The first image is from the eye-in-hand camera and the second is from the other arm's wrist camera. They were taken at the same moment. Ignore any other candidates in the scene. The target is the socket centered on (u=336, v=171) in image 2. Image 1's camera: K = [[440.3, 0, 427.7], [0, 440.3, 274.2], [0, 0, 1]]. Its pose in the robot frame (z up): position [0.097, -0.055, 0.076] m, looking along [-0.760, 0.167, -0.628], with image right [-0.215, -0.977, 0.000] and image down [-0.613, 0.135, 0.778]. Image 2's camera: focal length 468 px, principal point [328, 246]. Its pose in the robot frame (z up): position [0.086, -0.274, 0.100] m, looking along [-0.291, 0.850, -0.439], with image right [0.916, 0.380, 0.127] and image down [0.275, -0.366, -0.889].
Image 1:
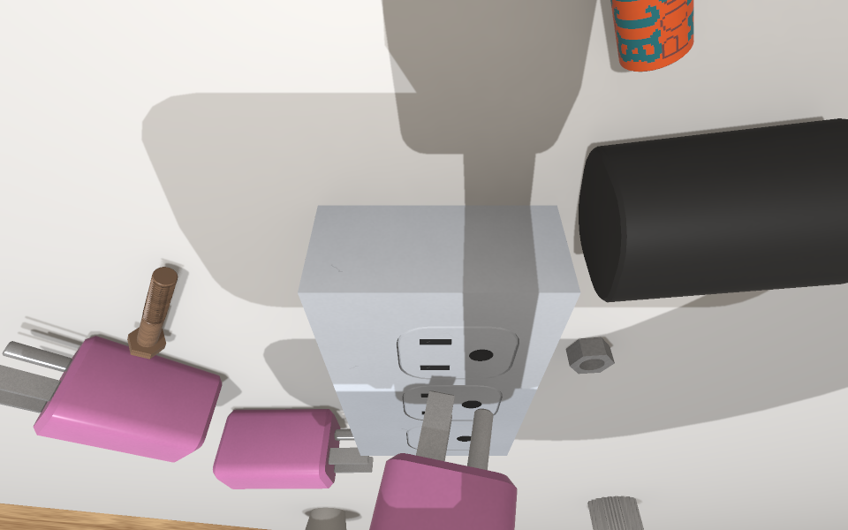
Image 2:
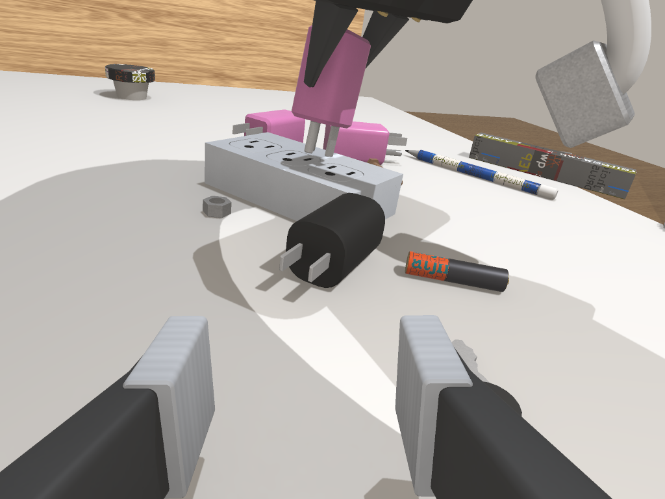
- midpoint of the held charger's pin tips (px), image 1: [461, 407]
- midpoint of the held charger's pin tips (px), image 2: [314, 153]
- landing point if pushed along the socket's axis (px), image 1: [460, 382]

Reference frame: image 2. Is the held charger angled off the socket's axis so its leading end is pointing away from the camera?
no

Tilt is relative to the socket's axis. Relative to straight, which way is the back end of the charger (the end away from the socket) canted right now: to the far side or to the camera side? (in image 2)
Far side
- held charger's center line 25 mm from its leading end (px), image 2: [324, 107]
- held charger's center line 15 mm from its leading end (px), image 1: [451, 468]
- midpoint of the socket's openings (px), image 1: [456, 355]
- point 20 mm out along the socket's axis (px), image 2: [341, 135]

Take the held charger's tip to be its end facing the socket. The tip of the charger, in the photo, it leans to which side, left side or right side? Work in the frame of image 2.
left

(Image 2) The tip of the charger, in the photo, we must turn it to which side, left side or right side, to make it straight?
right
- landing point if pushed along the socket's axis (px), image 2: [312, 165]

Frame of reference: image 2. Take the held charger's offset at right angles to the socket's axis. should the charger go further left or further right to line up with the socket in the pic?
further right
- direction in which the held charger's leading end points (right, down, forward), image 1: [0.20, -0.77, 0.61]
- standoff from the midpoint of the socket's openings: 0.69 cm
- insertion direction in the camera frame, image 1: [0.00, -0.78, 0.63]

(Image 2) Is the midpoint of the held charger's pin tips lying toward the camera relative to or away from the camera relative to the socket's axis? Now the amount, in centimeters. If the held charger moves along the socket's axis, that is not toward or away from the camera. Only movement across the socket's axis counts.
away, 0.67 cm

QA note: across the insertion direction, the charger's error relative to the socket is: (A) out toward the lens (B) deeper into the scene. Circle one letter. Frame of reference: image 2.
B
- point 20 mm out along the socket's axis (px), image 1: [460, 440]

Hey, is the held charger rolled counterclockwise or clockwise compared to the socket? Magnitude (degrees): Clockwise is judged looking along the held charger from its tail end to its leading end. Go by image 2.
0 degrees

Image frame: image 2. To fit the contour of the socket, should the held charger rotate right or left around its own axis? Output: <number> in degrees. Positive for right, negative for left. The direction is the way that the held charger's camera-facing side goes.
0
